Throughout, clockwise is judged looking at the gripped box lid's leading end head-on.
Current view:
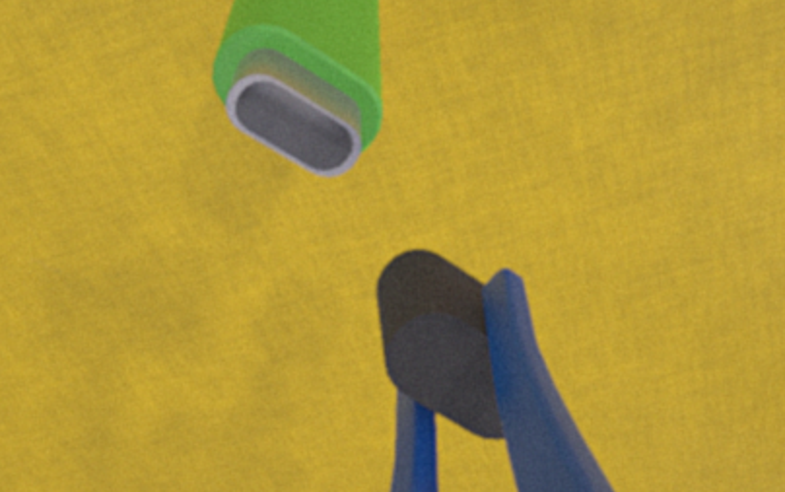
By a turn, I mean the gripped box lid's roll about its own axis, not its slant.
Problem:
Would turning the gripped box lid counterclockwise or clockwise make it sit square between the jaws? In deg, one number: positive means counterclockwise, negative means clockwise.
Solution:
0
